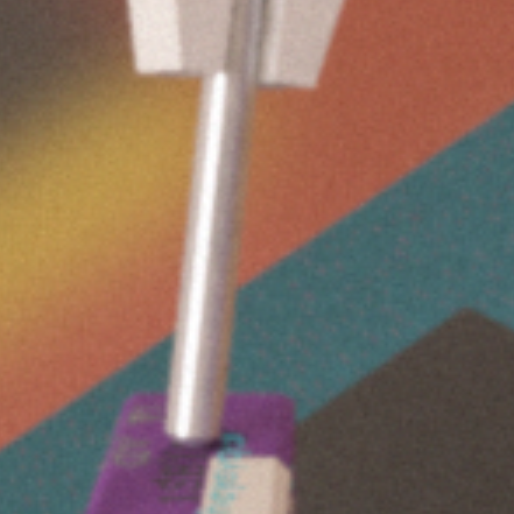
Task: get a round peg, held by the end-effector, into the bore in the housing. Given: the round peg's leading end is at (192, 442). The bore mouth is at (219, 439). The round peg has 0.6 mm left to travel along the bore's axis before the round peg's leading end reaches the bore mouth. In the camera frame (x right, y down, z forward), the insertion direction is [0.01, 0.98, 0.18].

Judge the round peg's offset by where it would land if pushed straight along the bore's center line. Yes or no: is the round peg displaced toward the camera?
Yes
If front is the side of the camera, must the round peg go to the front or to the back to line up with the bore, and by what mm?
To the back, 2.0 mm.
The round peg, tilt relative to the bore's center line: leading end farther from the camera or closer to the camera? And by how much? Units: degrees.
closer, 13°
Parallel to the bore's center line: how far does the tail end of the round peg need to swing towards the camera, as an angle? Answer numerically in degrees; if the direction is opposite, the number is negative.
13
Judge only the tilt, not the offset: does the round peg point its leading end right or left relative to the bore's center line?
left
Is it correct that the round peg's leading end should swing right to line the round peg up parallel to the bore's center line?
yes
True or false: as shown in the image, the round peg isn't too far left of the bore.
False
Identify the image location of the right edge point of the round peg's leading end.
(210, 444)
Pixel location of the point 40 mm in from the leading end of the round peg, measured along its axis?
(234, 43)
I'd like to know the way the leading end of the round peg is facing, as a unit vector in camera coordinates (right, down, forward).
[-0.10, 0.99, -0.05]
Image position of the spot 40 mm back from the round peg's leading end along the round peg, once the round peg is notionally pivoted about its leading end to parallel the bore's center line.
(182, 43)
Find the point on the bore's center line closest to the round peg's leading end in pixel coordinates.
(219, 434)
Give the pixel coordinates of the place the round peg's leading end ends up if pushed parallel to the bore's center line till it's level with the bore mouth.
(192, 448)
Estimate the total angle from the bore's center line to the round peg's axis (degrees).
15°
